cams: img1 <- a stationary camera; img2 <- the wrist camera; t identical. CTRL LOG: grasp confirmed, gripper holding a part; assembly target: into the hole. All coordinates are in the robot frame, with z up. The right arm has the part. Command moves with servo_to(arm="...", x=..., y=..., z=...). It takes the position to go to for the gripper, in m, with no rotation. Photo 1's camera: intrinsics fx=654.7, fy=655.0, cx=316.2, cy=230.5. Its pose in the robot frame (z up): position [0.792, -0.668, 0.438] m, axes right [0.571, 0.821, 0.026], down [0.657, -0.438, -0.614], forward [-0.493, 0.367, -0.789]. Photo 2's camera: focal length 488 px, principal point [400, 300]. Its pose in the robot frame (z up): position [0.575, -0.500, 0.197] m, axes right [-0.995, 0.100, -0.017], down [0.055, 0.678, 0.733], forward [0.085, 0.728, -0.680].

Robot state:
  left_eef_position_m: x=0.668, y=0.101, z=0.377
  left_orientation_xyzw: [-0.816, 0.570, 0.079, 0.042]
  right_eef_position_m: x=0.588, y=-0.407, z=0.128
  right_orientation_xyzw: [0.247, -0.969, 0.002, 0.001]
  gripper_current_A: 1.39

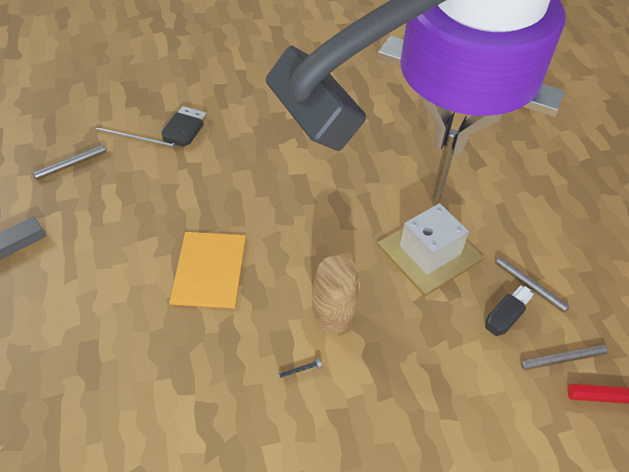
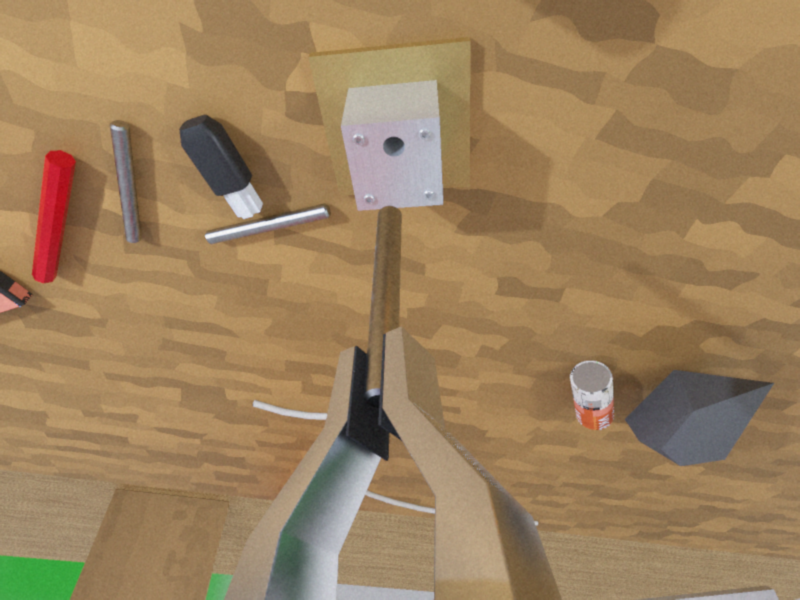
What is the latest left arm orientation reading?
[-0.816, 0.570, 0.079, 0.042]
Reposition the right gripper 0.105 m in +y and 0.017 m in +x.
servo_to(arm="right", x=0.605, y=-0.302, z=0.128)
